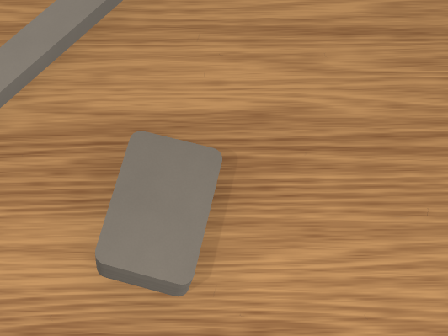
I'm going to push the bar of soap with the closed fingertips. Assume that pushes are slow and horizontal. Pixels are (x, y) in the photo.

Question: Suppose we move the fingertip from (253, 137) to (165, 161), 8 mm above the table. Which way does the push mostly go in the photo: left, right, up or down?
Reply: left

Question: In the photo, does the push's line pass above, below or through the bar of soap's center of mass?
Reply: Above it

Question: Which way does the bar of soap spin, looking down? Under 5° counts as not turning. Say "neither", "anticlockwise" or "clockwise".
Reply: anticlockwise
